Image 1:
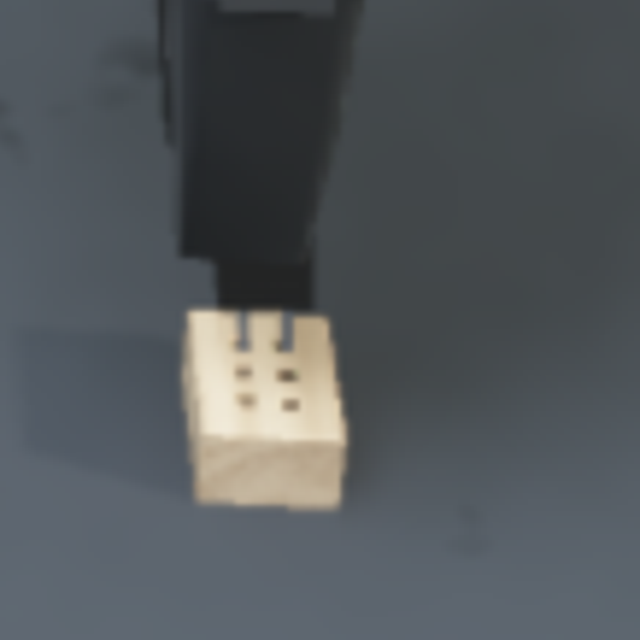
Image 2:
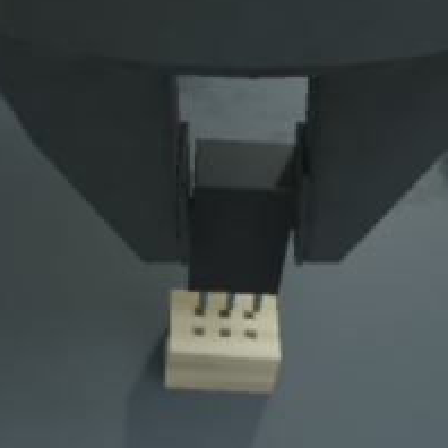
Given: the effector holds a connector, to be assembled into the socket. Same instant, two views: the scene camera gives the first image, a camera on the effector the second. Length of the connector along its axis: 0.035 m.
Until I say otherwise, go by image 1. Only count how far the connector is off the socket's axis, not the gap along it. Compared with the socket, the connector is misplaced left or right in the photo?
Left
